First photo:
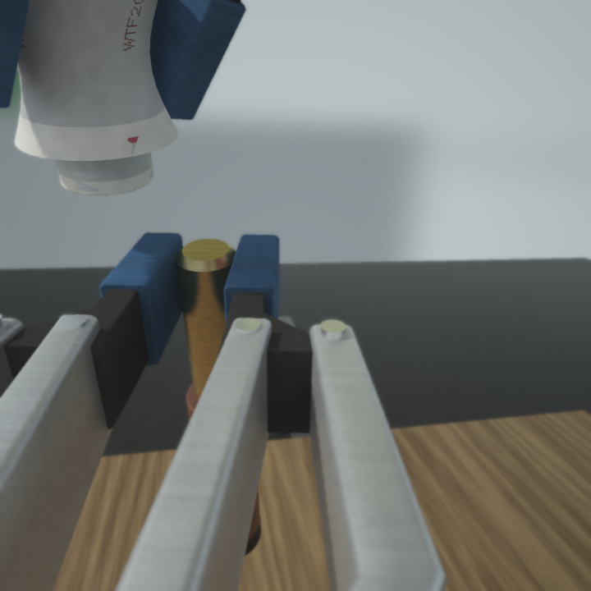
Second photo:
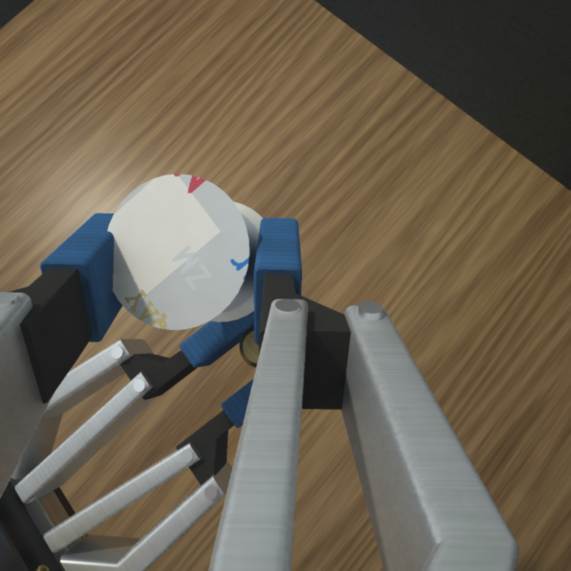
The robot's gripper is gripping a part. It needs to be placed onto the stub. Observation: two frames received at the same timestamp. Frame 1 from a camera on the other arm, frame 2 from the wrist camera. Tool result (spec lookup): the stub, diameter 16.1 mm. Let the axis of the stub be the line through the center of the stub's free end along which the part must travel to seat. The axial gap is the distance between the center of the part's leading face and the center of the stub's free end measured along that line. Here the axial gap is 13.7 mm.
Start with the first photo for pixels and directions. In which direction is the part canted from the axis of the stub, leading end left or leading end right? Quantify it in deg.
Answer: 1° left
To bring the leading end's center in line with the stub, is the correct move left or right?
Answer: Right
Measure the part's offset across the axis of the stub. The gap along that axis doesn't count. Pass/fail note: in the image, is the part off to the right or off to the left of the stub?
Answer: Off to the left
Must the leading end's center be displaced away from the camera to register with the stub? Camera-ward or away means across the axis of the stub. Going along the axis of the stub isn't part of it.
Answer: No
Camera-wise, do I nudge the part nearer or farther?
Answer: nearer
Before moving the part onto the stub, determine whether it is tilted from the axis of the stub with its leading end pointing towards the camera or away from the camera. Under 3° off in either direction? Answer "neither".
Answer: neither
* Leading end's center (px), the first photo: (108, 178)
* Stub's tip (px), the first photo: (205, 249)
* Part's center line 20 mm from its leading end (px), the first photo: (93, 99)
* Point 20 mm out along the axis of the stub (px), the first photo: (198, 174)
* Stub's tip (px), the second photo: (258, 346)
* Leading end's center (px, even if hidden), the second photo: (231, 263)
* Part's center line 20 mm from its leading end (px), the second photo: (210, 259)
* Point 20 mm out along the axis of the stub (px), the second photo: (242, 351)
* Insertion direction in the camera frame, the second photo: [0.20, 0.05, 0.98]
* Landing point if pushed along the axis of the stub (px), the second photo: (243, 267)
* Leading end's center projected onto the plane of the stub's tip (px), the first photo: (118, 225)
